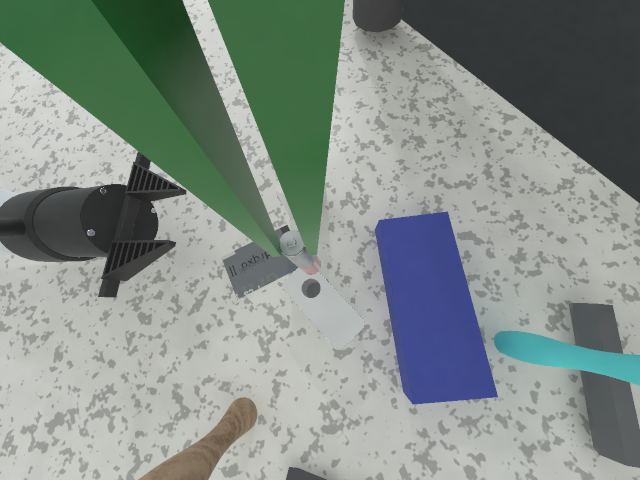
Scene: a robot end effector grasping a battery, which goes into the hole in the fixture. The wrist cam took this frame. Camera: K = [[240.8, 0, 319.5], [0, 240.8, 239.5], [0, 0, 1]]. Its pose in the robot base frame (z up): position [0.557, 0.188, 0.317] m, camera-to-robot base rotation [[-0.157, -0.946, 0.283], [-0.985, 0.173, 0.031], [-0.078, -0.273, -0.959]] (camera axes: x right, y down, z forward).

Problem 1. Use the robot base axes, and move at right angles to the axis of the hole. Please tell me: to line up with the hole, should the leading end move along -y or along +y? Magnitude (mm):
+y, 8 mm

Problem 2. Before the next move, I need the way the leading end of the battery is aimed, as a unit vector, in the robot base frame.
[-0.07, -0.08, -0.99]

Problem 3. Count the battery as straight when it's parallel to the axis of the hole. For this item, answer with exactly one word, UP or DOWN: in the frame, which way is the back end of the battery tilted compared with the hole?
UP

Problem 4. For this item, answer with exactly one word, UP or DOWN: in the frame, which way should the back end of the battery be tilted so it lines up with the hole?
DOWN

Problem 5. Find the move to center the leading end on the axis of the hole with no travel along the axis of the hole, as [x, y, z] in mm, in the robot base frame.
[-11.0, 7.7, 0.0]

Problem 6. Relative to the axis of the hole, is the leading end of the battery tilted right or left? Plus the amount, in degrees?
Right, 5°

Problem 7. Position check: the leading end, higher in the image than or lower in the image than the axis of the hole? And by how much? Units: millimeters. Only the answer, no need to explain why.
Higher, 12 mm

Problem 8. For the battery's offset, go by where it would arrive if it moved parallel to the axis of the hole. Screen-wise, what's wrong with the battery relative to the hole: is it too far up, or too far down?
It's too far up on the screen.

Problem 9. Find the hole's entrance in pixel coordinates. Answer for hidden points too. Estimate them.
(311, 288)

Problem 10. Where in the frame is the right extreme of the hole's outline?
(320, 288)

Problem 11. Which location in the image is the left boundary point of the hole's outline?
(301, 288)

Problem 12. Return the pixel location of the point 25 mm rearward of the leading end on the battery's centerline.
(303, 255)

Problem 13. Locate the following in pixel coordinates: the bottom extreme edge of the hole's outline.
(310, 298)

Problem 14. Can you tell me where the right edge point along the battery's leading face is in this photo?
(321, 264)

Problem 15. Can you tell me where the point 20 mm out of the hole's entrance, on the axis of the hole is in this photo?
(308, 286)

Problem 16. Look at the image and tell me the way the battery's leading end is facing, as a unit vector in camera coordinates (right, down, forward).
[0.17, 0.32, 0.93]

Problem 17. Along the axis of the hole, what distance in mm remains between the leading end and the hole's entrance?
Hard to tell when looking along the axis: roughly 36 to 59 mm. A look from the side would settle it.

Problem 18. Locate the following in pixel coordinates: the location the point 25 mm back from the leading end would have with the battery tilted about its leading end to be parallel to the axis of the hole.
(306, 257)

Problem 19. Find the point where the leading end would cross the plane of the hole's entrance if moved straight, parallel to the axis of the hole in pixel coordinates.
(317, 274)

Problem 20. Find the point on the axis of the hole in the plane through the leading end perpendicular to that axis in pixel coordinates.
(302, 282)
